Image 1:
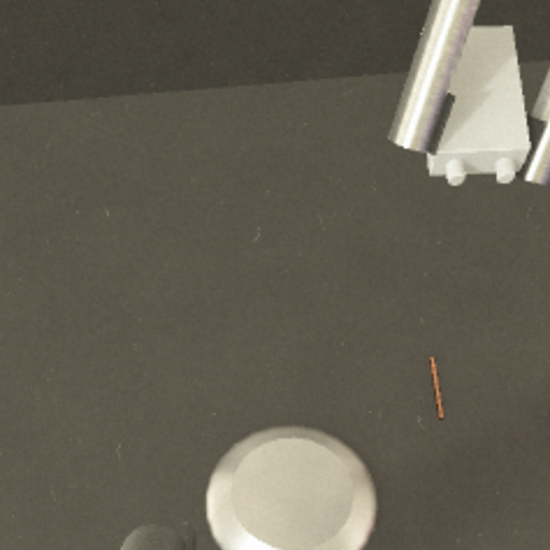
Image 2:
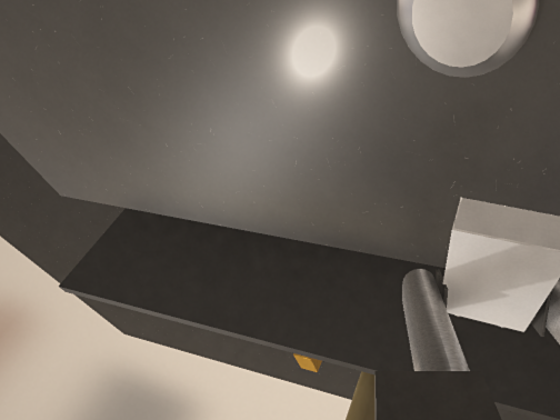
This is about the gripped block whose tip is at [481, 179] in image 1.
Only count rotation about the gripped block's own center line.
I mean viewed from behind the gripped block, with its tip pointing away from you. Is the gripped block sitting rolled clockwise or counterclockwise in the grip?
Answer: clockwise
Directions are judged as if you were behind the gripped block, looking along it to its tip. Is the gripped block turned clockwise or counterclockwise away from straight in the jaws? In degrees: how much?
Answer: clockwise, 18 degrees
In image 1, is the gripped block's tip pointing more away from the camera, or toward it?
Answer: toward
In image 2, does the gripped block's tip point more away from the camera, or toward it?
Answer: away
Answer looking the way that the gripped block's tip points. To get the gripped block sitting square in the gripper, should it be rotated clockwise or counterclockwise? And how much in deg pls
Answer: counterclockwise, 18 degrees
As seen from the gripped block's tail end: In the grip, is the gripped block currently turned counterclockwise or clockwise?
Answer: clockwise
